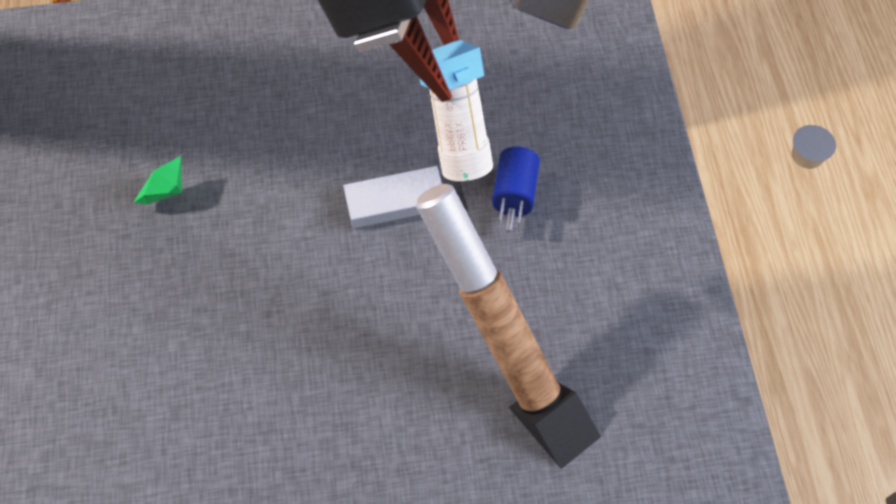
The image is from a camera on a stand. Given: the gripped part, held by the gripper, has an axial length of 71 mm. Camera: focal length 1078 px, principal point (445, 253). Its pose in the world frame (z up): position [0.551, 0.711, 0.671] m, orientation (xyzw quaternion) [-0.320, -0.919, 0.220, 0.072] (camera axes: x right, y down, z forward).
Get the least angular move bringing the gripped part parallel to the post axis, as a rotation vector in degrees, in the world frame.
[12, 9, 8]

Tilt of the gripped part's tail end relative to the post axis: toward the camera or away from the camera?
Toward

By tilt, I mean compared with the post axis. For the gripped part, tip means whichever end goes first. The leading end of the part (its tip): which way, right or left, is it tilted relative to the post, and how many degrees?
Left, 15°

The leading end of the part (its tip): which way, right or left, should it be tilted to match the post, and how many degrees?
Right, 15°

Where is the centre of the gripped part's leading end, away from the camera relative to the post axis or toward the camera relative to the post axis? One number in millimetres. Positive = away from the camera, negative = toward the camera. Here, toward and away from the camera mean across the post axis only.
-7.0

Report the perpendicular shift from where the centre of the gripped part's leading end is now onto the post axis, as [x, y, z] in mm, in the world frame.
[20.5, -10.6, -10.1]
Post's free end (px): (432, 193)
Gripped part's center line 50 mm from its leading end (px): (453, 88)
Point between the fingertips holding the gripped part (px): (453, 79)
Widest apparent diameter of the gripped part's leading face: 50 px
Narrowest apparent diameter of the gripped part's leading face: 22 px
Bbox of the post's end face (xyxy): [417, 183, 448, 203]
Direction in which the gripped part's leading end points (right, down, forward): [0.16, 0.85, 0.50]
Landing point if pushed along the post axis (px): (472, 177)
